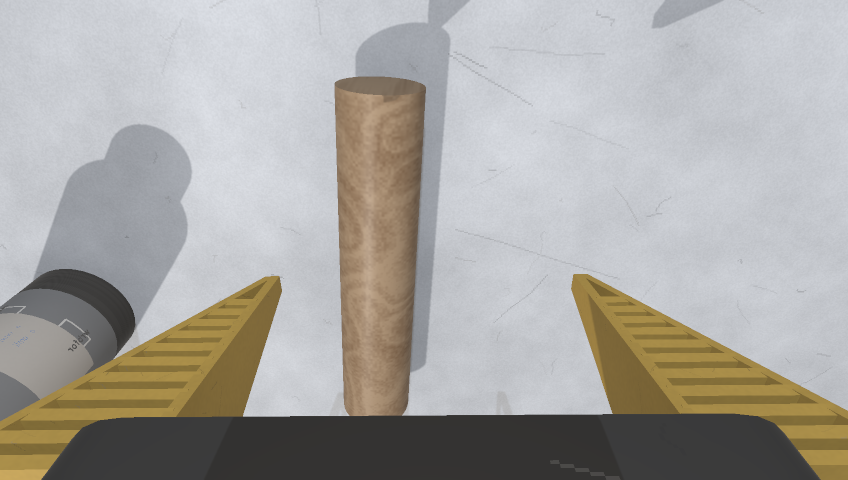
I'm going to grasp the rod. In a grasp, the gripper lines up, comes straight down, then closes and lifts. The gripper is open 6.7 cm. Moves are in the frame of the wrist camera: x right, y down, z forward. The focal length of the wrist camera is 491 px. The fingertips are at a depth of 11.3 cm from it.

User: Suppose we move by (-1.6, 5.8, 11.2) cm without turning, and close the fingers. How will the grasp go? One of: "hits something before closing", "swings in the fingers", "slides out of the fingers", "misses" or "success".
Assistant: success

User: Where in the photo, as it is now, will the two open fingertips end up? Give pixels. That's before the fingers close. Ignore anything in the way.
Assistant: (316, 387) and (463, 386)

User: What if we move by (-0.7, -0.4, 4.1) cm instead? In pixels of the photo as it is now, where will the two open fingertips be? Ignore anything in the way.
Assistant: (295, 260) and (509, 258)
